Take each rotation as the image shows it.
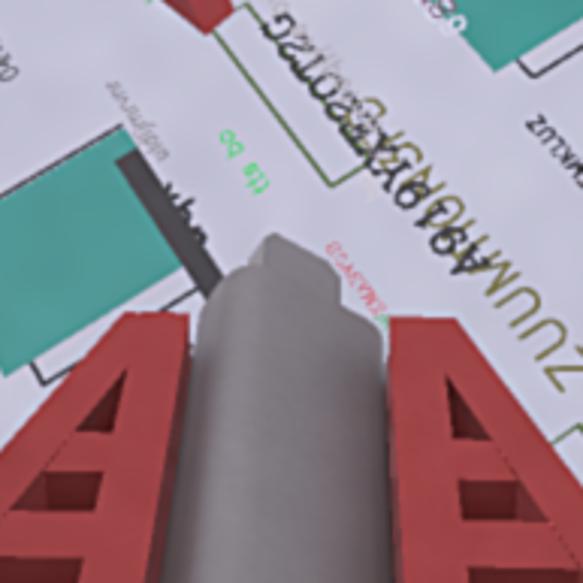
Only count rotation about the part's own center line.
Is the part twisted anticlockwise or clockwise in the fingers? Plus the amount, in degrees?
32° clockwise
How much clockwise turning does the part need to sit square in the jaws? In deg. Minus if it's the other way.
-32
